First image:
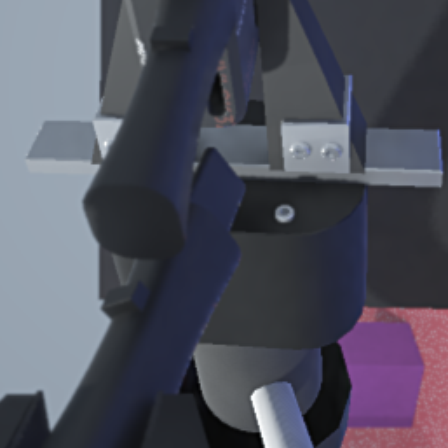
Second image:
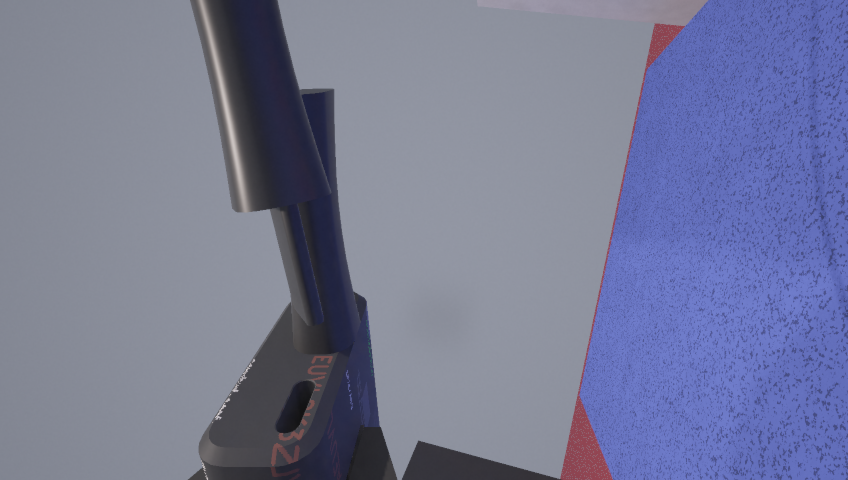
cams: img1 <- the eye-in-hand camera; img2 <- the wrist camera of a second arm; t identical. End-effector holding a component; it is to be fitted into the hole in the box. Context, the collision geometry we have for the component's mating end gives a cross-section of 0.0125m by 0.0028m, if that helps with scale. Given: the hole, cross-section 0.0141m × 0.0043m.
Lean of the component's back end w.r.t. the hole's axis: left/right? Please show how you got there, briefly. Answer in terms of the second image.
Tip at (308, 314)
30 mm back along its center line: (265, 134)
If it were straight, that would be at (279, 134)
The difference has a component of 13.2 px left
At about 6.99 px/mm, that's 13.2 / 6.99 = 1.9 mm
Its back end leans asin(1.9 / 30) = 4° that way, so its tip points right
Final answer: left
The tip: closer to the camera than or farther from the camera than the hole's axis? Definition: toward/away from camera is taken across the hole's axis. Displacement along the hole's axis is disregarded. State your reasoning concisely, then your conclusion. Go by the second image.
The second image: tip at (308, 314), hole at (296, 404)
The first image: tip at (225, 168), hole at (214, 94)
Let g be the gap along the axis, d the offset away from the second image's camera, and s the offset to the right in the second image
s ≈ 4.7 mm
In the second image it looks 13.6 mm out along the axis: 0.78 g + 0.63 d - 0.02 s = 13.6
In the first image it looks 13.9 mm out along the axis: 0.7 g - 0.56 d - 0.45 s = 13.9
Solving: g = 20.2 mm, d = -3.3 mm
Final answer: closer
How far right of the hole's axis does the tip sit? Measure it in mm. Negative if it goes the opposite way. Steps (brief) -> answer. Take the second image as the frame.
Tip at (308, 314), hole at (296, 404)
Gap along the axis ≈ 20.4 mm
Pushed straight in, it lands at (323, 409)
Its miss has a component of 26.0 px right
Scale that way ≈ 5.6 px/mm
Offset = 26.0 / 5.6 = 4.6 mm
Final answer: 4.6
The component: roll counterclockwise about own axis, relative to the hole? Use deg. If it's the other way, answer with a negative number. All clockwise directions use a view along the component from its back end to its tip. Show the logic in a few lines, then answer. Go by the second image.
Across its tip, its midline runs from (300, 316) to (316, 311)
Matched to the hole, that would run from (301, 315) to (316, 313)
So it's rolled about 32° counterclockwise
Final answer: 32
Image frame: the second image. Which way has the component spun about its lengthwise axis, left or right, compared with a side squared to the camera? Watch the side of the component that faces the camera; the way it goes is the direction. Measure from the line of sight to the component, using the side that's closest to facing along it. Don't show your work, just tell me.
right
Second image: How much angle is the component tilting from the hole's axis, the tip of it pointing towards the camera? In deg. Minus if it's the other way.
9
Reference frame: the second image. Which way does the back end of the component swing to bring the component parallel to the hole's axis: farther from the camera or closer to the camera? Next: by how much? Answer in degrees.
closer, 9°
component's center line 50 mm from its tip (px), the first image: (132, 383)
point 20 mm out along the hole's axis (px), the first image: (197, 161)
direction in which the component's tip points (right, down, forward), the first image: [0.24, -0.56, 0.79]
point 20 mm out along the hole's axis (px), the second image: (279, 312)
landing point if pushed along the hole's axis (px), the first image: (239, 99)
